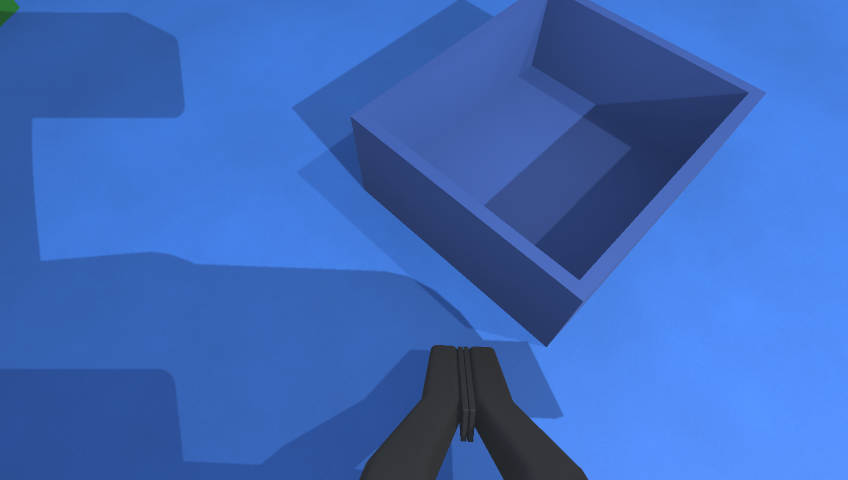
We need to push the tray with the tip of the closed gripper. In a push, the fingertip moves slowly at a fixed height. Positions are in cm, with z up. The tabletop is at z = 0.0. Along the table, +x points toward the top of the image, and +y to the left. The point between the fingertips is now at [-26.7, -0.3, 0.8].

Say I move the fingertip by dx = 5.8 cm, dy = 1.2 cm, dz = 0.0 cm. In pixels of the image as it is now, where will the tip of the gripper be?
[422, 199]

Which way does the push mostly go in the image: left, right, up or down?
up

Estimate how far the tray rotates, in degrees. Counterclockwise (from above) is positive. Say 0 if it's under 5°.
-17

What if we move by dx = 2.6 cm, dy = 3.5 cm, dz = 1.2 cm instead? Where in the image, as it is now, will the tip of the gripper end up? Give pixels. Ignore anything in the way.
[347, 262]

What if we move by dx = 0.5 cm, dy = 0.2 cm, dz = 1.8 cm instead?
[459, 324]

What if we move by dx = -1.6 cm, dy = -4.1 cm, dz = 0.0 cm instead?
[609, 415]
